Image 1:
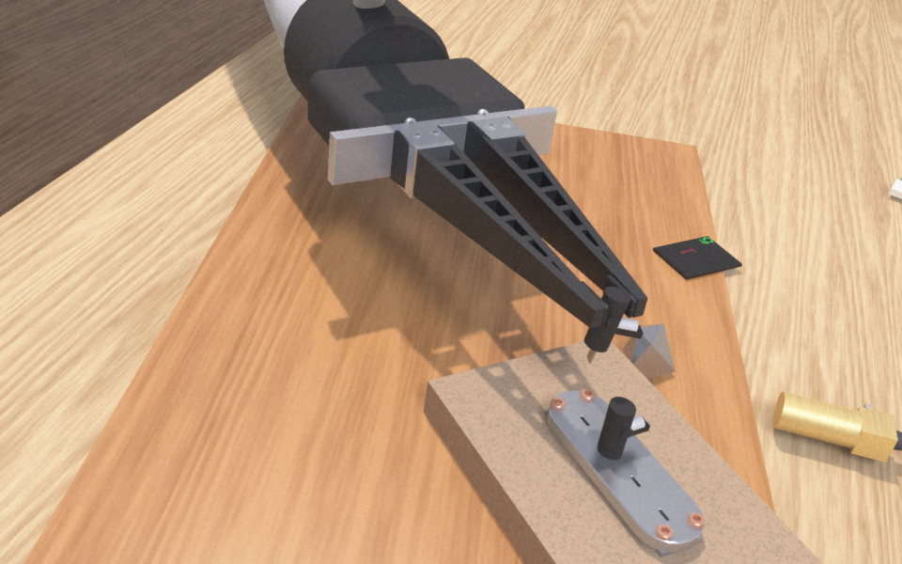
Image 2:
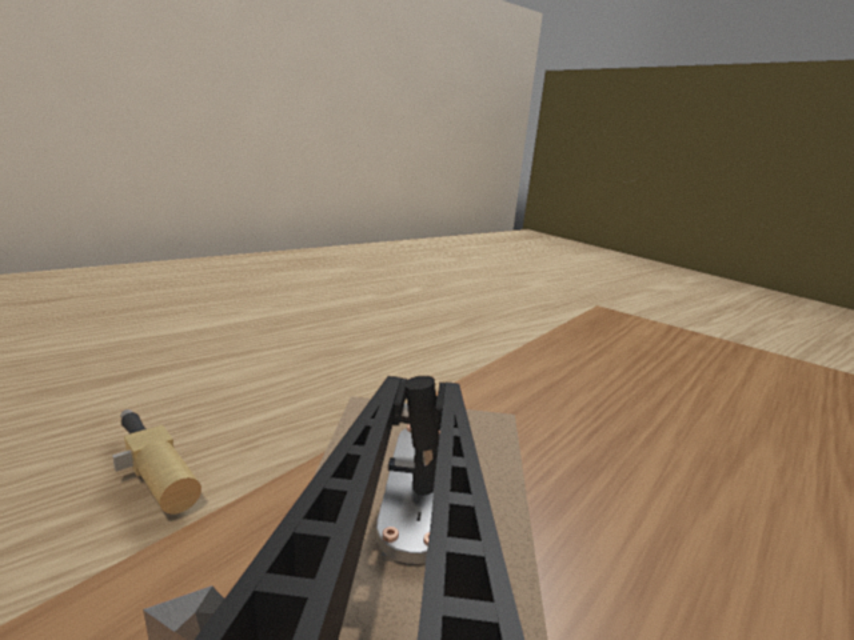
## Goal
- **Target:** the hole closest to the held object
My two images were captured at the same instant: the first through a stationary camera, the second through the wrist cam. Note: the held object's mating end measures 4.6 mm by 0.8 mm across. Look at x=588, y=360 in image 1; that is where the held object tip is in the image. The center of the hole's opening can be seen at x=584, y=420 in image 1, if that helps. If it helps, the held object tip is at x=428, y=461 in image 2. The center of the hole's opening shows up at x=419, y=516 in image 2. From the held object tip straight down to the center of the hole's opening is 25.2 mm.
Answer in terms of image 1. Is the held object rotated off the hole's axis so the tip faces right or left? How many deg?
left, 7°

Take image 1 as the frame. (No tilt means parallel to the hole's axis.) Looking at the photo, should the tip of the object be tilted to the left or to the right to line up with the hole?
To the right.

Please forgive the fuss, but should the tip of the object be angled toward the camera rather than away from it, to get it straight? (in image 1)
No

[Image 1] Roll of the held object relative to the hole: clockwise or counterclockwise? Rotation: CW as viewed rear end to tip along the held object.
clockwise

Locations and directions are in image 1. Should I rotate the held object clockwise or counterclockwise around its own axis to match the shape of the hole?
counterclockwise

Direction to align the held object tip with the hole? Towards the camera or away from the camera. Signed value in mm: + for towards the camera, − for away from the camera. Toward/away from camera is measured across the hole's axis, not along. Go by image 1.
2

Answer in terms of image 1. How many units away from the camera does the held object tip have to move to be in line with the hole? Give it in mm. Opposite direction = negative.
-2

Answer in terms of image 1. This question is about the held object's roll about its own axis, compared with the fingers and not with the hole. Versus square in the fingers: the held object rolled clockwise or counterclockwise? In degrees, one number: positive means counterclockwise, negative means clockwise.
-24

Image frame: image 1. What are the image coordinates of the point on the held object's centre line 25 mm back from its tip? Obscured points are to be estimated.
x=615, y=300

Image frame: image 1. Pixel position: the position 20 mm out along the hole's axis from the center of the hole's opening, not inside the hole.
x=596, y=378

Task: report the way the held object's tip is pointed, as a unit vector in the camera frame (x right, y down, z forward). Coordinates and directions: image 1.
[-0.28, 0.82, 0.50]

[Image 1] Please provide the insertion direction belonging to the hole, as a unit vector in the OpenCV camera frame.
[-0.13, 0.81, 0.58]

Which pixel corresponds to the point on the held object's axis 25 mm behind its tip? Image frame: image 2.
x=420, y=389

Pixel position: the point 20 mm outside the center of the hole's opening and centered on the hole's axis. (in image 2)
x=423, y=466

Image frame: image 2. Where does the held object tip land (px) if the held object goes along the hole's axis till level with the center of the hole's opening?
x=422, y=526

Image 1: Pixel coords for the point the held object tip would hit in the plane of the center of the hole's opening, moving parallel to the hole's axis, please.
x=574, y=413
